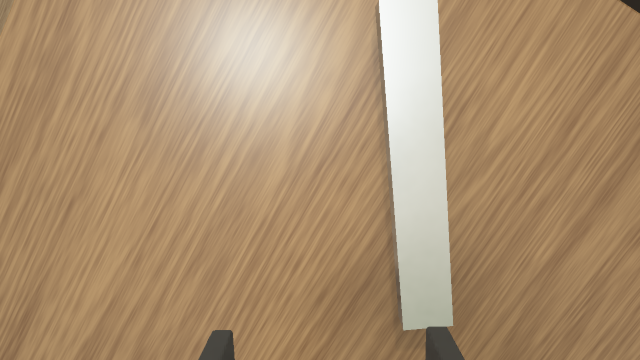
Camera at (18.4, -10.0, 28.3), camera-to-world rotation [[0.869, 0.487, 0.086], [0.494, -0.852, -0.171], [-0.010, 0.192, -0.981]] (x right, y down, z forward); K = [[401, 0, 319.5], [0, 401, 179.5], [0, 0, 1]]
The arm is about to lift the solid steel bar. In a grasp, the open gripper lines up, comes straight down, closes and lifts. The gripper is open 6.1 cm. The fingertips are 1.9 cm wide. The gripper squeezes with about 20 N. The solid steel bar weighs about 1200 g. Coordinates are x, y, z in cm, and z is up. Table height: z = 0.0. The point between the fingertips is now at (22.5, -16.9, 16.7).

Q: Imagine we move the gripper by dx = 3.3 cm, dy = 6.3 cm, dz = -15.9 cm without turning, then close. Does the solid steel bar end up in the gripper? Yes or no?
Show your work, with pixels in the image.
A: Open fingertips: (369, 165) and (458, 163)
Their height above the table: 0.9 cm
Way in: clear.
The fingers overlap it by 1.0 cm from their tips.
Width at the pads: 3.7 cm
Once gripped, the pads press on it about 5° from head-on.
Weight: about 1200 g
Center of mass: (415, 173), 0.6 cm horizontally from the middle of where it's gripped
The pads can hold that.
Answer: Yes
